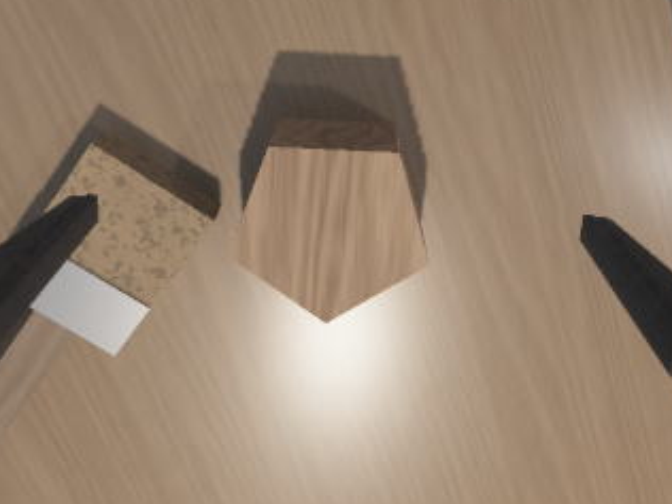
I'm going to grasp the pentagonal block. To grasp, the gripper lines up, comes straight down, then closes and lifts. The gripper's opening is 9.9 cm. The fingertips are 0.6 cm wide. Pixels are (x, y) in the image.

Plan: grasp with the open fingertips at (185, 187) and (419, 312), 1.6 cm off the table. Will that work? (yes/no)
yes
